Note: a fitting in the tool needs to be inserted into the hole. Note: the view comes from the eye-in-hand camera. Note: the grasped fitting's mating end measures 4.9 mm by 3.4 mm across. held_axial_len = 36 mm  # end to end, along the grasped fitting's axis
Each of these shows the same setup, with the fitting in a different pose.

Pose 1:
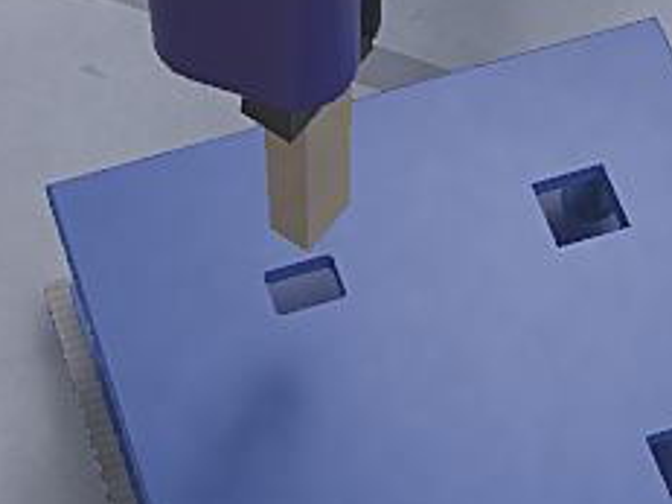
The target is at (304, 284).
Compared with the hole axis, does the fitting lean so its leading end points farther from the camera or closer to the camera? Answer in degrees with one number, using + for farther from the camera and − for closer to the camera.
0

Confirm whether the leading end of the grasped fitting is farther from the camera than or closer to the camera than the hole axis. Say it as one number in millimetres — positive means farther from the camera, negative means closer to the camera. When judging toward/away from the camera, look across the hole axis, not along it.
-1.1

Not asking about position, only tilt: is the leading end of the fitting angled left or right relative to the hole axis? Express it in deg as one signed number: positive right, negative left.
+1

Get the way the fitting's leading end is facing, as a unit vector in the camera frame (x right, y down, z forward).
[0.01, 0.38, 0.93]

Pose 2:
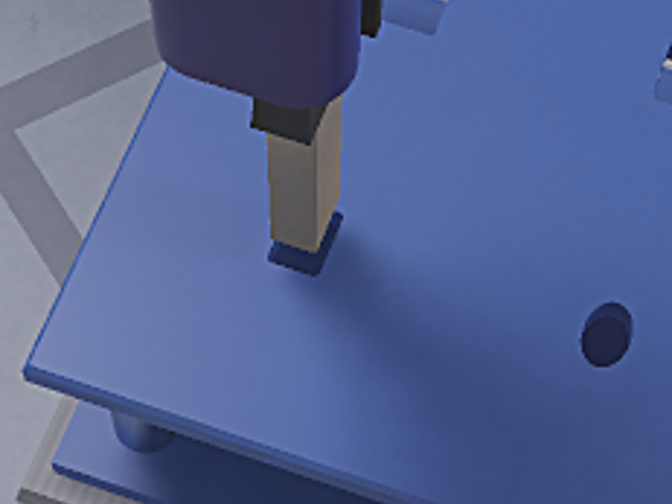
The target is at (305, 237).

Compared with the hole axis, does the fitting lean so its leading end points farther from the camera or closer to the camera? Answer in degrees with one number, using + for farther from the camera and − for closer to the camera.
0

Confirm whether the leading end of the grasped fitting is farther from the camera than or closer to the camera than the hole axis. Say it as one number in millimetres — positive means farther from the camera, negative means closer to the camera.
0.0

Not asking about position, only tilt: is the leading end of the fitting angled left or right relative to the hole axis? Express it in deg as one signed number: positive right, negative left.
0

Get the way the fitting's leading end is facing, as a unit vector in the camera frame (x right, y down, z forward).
[0.00, 0.38, 0.92]

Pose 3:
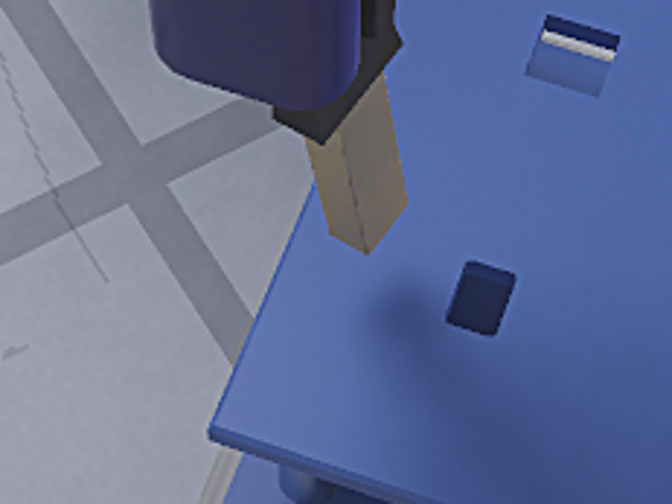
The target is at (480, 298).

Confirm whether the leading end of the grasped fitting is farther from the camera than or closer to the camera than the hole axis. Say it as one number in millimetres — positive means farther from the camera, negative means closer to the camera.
+1.5

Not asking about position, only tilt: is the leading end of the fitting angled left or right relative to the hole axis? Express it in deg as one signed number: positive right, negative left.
+8

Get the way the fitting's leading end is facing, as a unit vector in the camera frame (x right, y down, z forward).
[0.15, 0.39, 0.91]

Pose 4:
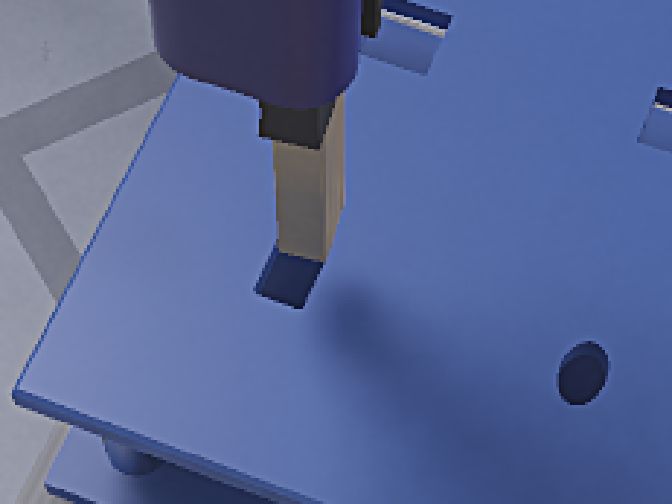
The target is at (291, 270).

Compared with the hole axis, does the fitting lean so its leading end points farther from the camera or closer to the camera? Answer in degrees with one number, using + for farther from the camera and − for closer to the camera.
-1

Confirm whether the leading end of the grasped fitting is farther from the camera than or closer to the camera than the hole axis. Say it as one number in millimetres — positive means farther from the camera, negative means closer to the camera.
-0.3

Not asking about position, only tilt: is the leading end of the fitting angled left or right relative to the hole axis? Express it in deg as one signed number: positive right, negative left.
0

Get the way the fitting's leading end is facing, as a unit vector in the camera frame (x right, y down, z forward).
[0.02, 0.41, 0.91]

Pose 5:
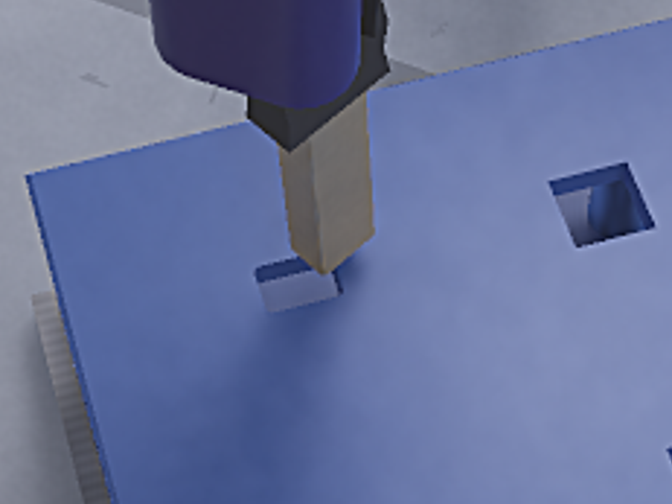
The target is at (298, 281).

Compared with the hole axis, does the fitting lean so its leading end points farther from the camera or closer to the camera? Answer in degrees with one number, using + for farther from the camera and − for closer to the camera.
+1

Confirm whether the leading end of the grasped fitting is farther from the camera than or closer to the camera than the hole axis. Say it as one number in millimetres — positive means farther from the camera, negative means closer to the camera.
+1.8

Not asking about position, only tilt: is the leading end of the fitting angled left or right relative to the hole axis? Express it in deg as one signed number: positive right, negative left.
+2

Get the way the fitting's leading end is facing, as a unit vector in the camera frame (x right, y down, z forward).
[0.07, 0.44, 0.90]

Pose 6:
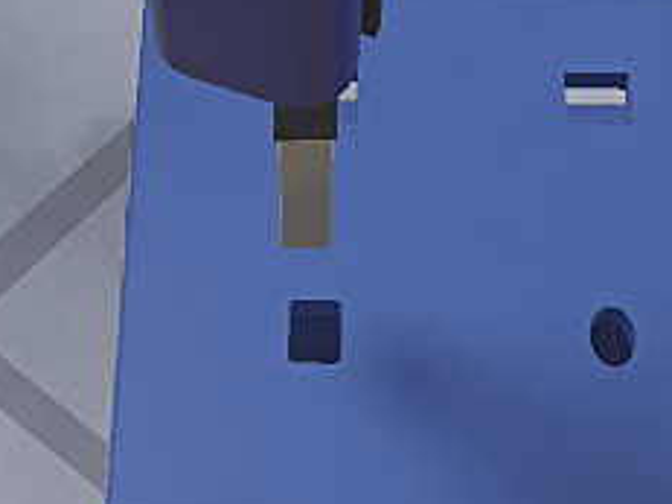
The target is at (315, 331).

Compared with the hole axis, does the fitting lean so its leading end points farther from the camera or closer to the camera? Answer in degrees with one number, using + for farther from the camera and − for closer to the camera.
+4

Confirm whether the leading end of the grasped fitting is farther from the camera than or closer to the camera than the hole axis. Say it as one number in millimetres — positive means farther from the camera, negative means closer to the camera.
+1.6

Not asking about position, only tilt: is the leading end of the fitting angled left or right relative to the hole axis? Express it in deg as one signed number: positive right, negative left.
0

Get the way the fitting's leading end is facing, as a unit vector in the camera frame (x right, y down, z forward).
[0.00, 0.38, 0.92]

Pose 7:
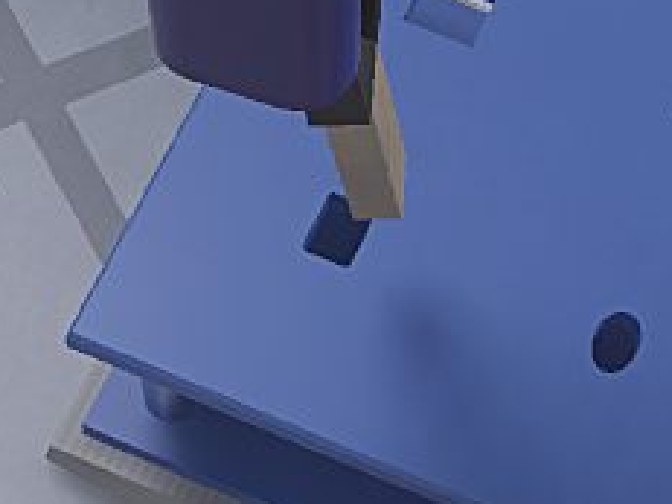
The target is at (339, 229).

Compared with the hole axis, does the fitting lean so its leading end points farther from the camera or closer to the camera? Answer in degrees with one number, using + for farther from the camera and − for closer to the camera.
+4

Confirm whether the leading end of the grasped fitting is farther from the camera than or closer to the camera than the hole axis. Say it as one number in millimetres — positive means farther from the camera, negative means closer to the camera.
-2.1

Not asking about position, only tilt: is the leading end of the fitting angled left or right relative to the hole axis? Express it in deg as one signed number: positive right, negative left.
+12

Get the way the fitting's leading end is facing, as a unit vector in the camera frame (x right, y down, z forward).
[0.17, 0.32, 0.93]
